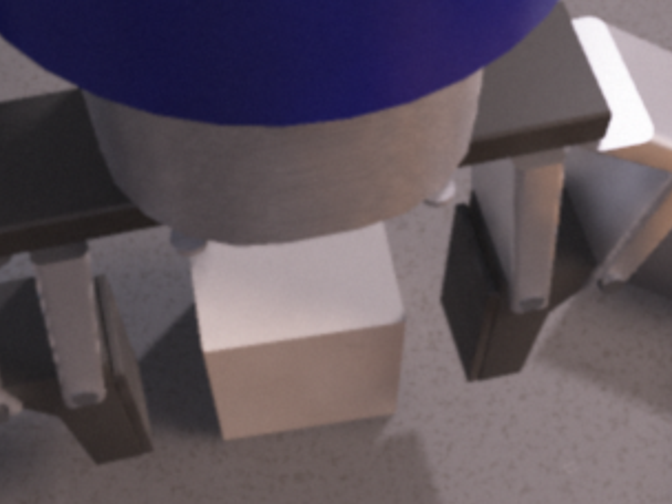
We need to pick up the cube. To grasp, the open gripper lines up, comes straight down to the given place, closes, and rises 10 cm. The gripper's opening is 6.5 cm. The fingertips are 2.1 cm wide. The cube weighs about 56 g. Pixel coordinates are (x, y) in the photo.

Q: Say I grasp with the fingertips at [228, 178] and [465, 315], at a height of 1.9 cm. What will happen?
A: It slips out as the fingers close.
